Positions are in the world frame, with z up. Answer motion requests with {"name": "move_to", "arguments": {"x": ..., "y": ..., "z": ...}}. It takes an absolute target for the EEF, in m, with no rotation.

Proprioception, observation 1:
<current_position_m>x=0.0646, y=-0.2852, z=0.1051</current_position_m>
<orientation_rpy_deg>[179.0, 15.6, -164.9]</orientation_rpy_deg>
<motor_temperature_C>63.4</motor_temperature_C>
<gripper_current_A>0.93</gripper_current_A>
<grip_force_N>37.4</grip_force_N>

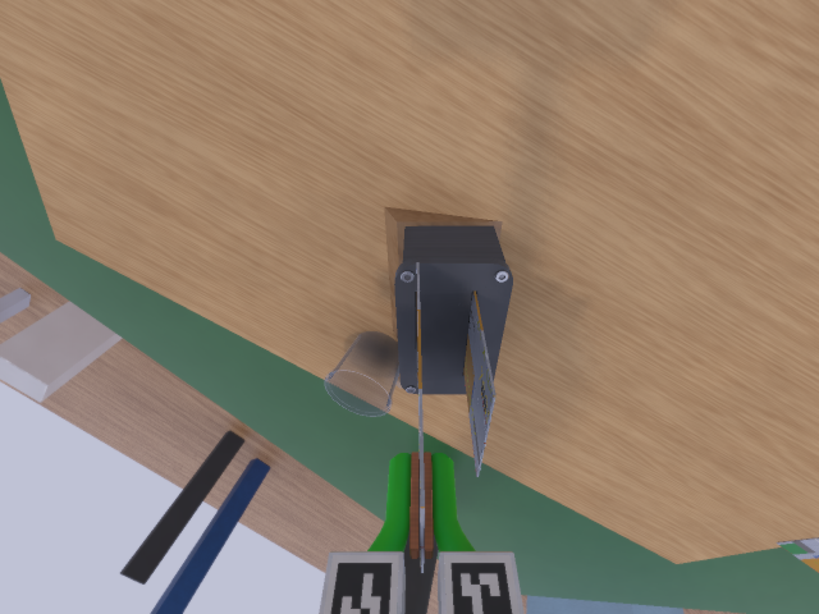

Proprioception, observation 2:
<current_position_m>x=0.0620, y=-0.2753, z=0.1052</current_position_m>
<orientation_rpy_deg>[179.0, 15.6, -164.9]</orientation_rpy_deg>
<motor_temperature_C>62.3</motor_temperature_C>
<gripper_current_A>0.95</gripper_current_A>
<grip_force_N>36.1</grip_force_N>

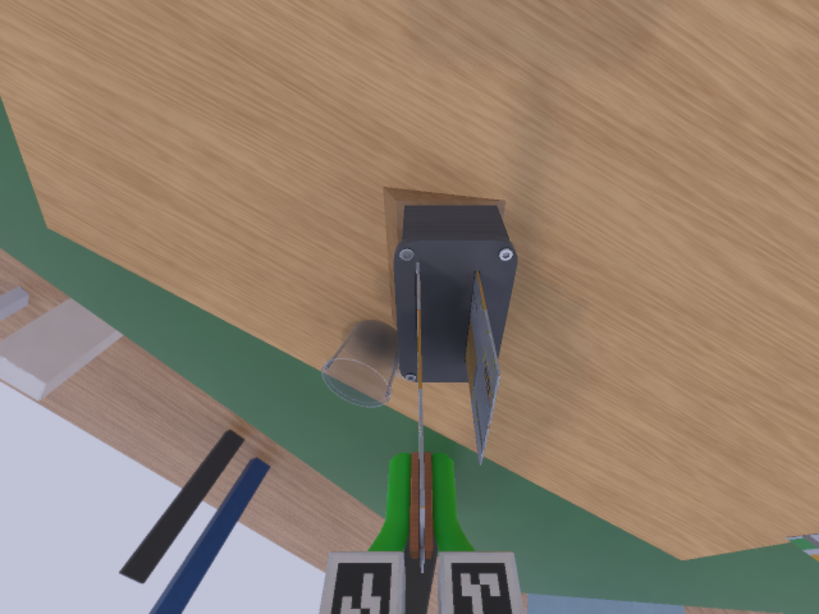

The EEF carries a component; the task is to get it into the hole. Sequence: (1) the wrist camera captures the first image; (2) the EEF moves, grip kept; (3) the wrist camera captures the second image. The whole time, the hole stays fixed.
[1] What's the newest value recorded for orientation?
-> [179.0, 15.6, -164.9]

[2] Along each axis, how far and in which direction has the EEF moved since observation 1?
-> x=-0.0026, y=0.0099, z=0.0001
